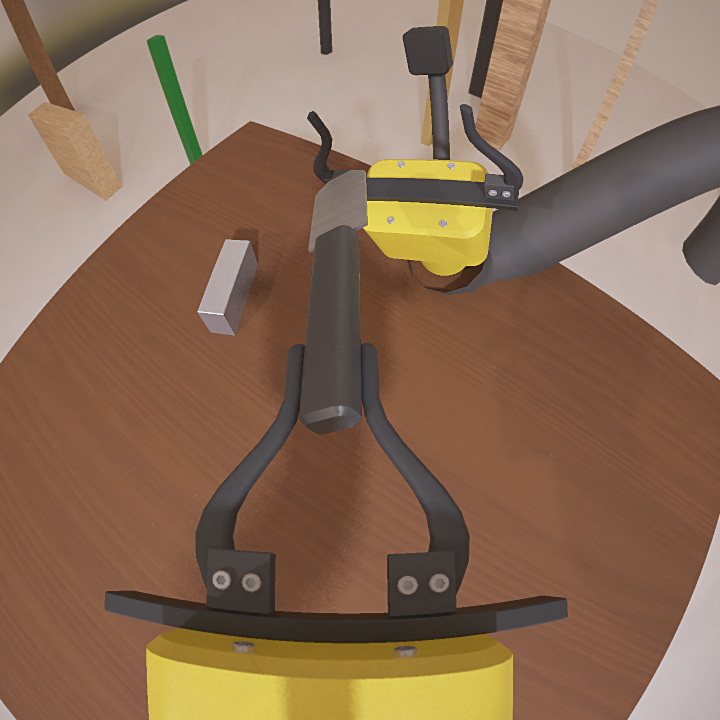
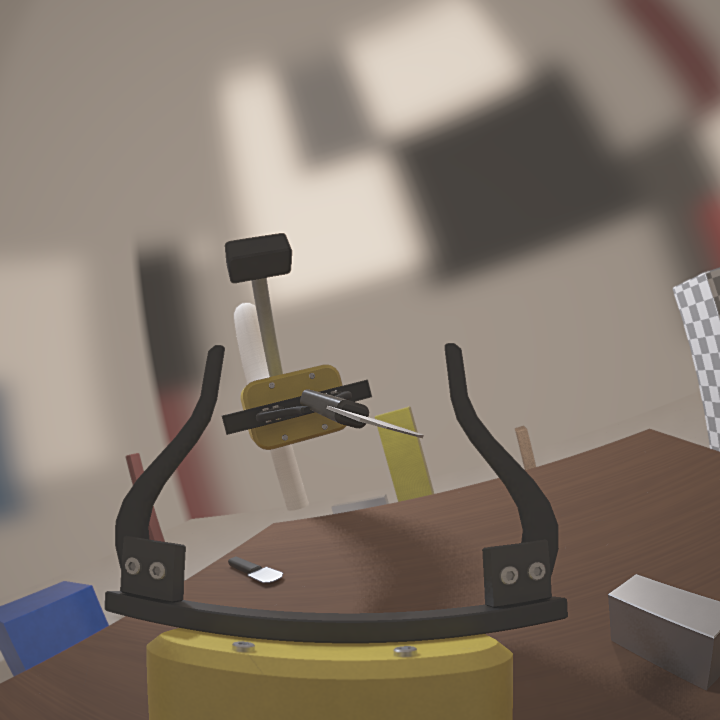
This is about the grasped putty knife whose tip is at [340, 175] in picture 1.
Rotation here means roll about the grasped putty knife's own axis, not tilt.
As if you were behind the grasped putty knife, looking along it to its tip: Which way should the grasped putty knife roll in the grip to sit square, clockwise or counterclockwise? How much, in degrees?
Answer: clockwise, 30.0°
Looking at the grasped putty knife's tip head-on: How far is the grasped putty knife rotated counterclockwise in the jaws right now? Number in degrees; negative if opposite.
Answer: -30.0
